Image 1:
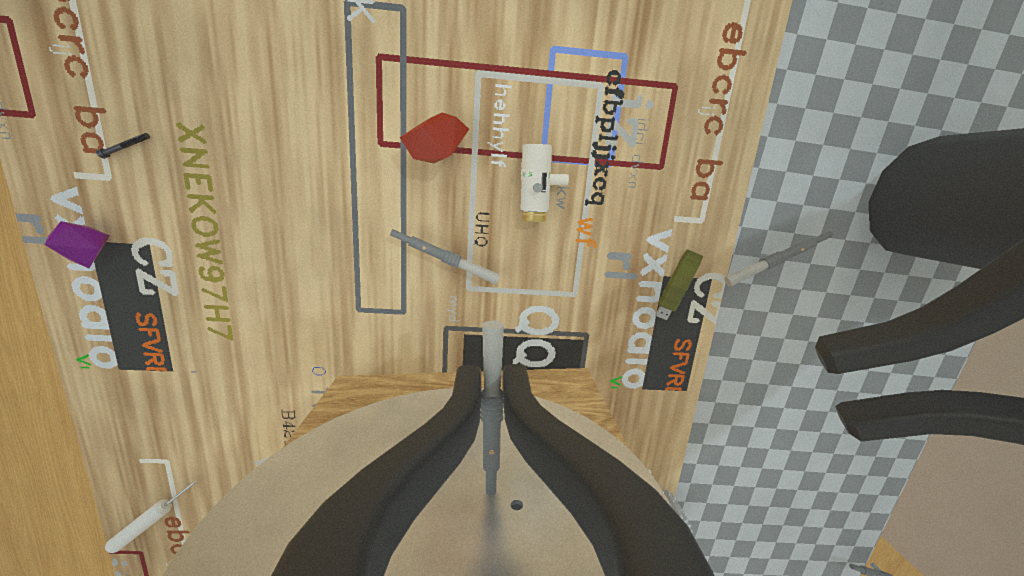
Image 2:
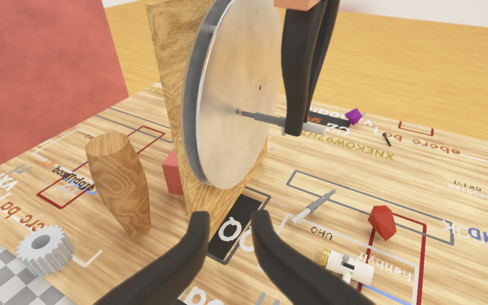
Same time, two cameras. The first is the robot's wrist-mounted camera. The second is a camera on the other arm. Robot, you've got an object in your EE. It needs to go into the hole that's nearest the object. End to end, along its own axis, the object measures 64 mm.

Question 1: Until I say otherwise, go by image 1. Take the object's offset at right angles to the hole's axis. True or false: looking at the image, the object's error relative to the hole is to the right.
False
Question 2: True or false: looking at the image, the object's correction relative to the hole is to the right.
True
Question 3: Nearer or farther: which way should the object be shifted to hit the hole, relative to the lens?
Nearer
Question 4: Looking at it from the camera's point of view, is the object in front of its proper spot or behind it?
behind
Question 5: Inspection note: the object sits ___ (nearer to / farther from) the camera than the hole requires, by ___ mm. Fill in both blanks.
Farther from, 6 mm
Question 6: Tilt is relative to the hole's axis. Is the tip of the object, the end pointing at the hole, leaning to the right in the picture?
No
